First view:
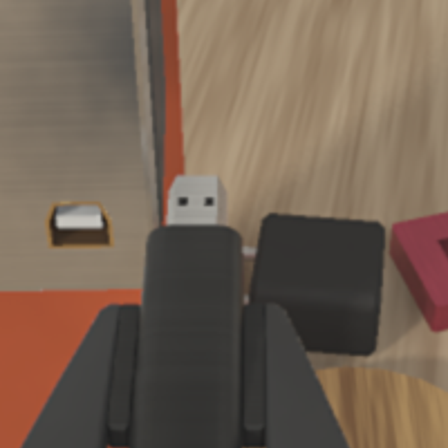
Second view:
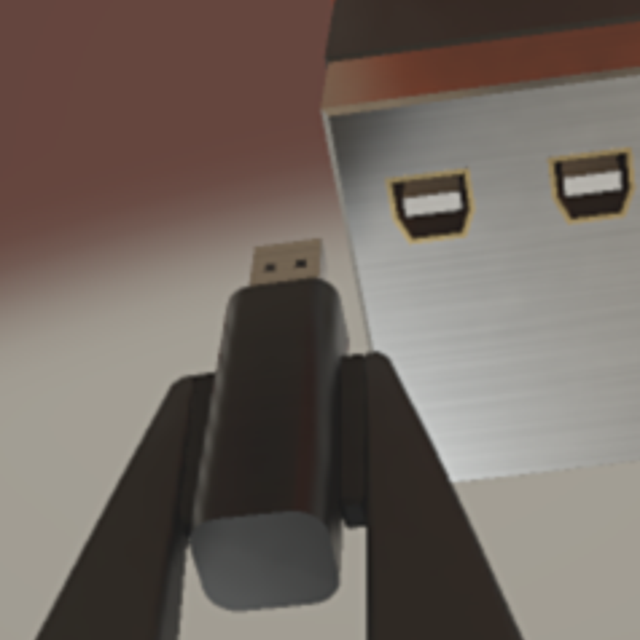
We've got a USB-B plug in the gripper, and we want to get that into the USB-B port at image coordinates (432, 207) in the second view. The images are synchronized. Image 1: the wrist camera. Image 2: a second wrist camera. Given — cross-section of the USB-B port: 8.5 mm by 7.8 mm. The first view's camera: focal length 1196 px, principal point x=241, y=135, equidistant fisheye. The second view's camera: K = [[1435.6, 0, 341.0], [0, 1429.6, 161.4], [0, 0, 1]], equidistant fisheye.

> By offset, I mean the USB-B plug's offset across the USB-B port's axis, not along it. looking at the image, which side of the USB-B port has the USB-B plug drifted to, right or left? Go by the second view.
left
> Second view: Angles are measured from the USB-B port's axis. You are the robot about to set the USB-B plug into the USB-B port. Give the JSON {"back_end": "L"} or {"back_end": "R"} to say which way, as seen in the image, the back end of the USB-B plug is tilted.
{"back_end": "R"}
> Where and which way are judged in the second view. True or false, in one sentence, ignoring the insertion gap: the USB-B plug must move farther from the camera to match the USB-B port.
False, it must not move farther from the camera.
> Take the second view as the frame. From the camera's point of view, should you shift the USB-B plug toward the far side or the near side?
The near side
